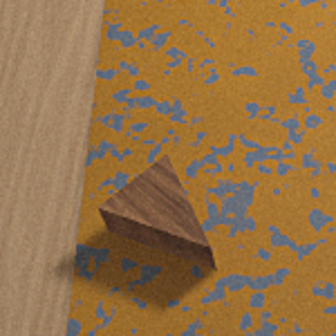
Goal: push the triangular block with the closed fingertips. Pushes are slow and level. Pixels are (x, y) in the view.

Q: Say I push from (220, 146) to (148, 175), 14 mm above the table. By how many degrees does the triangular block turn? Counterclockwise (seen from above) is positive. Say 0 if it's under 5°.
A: 35
